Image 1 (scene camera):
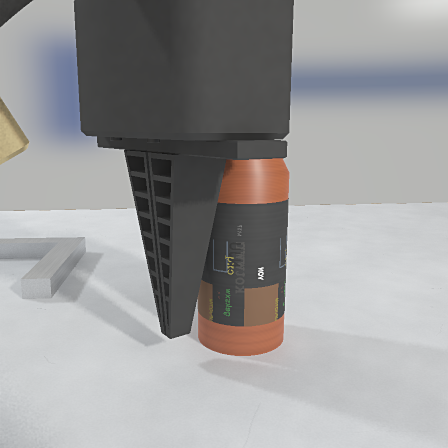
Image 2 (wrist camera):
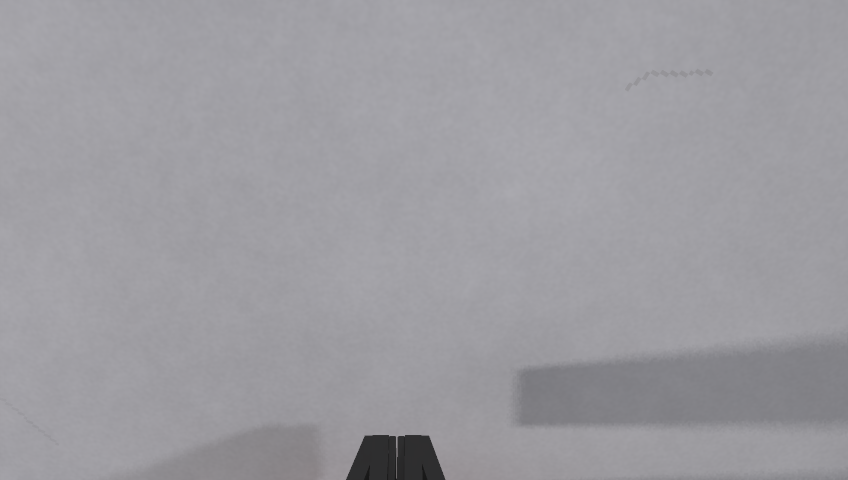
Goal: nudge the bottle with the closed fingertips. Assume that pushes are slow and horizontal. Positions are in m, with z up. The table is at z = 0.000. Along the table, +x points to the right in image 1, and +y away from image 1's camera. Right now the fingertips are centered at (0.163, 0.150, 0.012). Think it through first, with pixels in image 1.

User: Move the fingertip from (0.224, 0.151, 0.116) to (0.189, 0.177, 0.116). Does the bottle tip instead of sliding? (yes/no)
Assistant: Center of mass: (242, 236)
Path: (319, 102) to (233, 105)
The push is 0.116 m up, and the edge of the base is 0.022 m past the center of mass.
Tipping takes table friction over about 0.2, and most tables have more.
Answer: yes
